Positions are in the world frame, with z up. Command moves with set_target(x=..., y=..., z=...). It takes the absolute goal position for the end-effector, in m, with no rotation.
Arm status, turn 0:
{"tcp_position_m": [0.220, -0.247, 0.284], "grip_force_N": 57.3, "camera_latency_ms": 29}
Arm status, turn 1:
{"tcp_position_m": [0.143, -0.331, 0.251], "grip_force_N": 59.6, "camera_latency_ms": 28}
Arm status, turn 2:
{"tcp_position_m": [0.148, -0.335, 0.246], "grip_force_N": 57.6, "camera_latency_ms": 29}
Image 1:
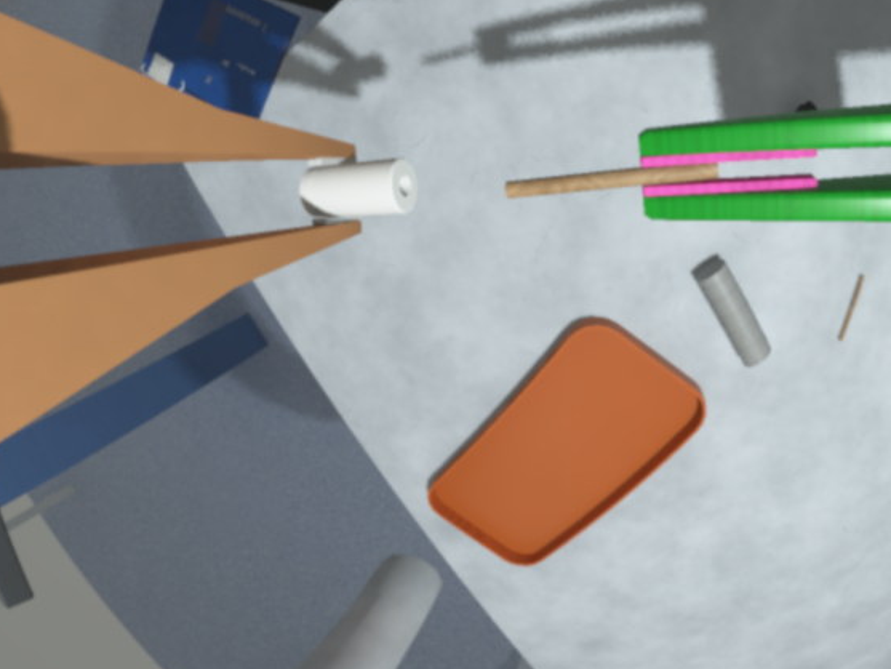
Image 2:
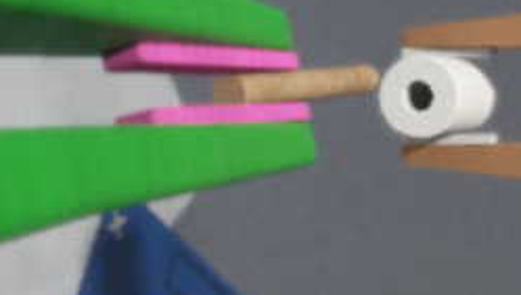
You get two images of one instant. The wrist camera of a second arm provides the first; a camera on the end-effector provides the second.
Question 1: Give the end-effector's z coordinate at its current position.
0.246
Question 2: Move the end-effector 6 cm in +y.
set_target(x=0.148, y=-0.275, z=0.246)
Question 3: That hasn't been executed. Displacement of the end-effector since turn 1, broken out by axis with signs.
[0.005, -0.004, -0.005]
